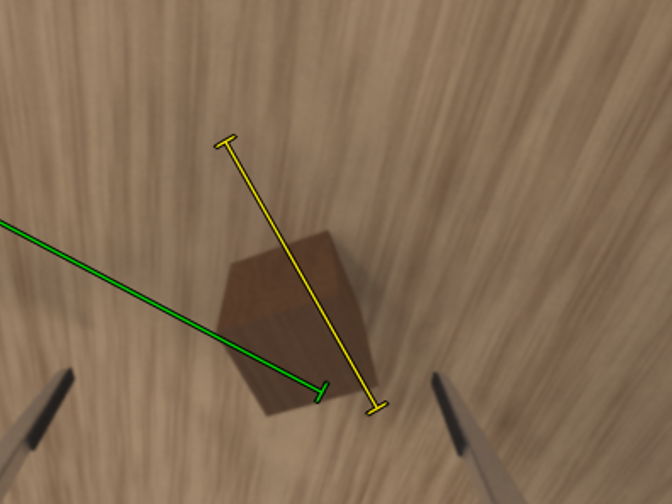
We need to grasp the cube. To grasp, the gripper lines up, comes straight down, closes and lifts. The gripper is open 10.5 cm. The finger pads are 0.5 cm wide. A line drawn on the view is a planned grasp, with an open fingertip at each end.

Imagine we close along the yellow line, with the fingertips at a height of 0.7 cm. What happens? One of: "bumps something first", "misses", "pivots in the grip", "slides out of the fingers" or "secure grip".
secure grip
